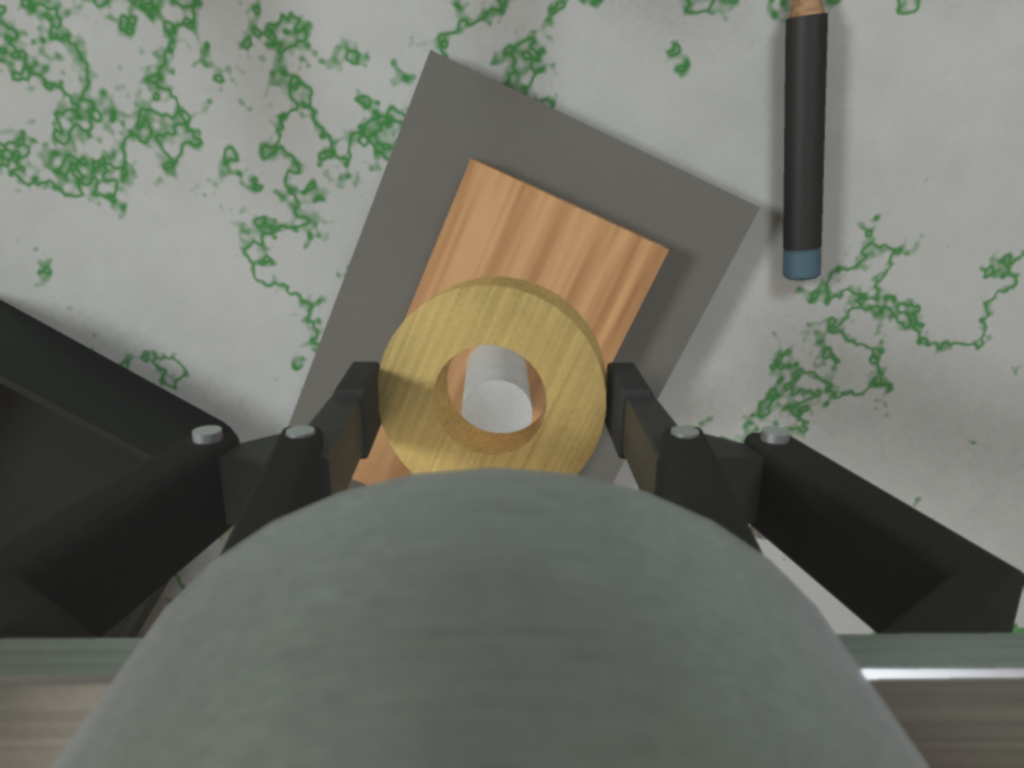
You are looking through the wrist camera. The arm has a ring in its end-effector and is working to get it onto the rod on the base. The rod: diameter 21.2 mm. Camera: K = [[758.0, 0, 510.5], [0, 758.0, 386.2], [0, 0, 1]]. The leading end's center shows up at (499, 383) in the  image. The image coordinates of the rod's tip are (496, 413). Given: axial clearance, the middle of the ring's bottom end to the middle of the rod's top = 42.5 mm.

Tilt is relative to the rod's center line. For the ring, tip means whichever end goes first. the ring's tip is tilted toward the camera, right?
no
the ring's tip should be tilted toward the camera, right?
yes
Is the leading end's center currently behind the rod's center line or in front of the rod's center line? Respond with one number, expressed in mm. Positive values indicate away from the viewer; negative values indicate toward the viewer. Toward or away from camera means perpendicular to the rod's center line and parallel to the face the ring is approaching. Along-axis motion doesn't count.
-24.0
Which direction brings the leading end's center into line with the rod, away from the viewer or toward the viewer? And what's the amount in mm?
away, 24.0 mm
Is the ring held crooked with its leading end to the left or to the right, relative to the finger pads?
right
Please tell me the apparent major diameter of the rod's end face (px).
71 px
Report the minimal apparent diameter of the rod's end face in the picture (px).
66 px
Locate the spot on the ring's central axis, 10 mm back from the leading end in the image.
(492, 395)
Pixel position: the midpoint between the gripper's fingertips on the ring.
(493, 392)
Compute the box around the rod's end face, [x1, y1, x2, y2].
[461, 380, 532, 446]
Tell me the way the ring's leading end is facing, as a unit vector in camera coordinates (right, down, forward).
[0.13, -0.27, 0.95]
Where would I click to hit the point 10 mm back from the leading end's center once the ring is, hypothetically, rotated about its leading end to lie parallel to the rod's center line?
(499, 397)
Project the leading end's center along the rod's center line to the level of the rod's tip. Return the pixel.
(498, 336)
